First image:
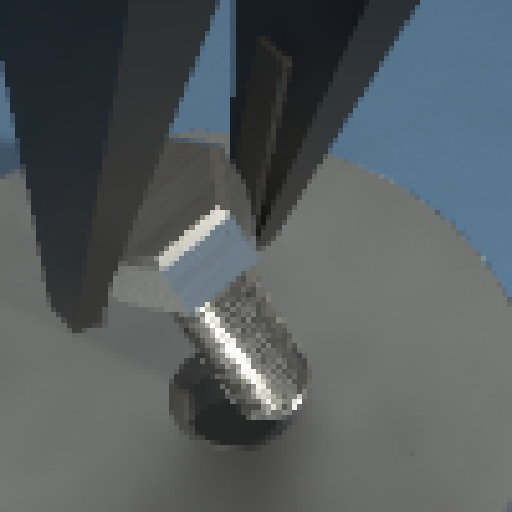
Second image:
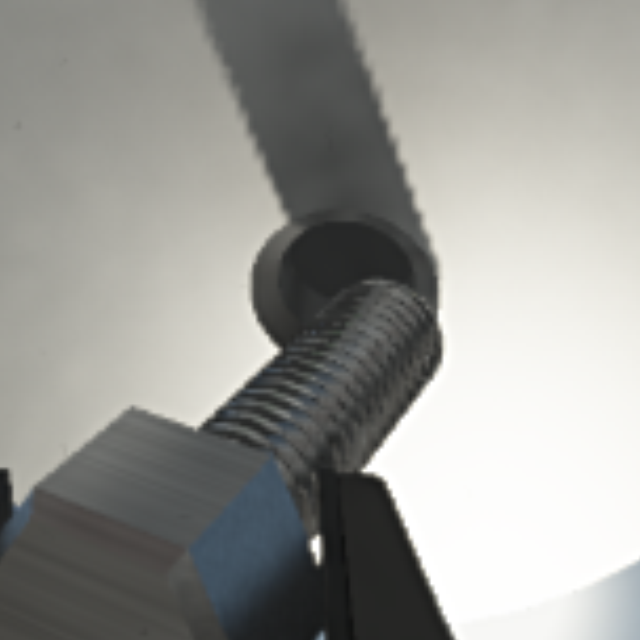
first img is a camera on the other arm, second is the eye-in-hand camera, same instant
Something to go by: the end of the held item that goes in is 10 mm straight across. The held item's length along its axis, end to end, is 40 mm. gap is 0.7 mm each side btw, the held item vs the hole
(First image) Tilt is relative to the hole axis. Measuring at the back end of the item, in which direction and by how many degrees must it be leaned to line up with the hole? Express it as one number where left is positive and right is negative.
-18°

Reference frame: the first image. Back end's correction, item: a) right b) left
a

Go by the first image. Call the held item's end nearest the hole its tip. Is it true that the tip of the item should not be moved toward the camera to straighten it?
No

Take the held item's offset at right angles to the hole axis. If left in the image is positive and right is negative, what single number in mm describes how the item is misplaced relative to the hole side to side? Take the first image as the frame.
-4.3 mm
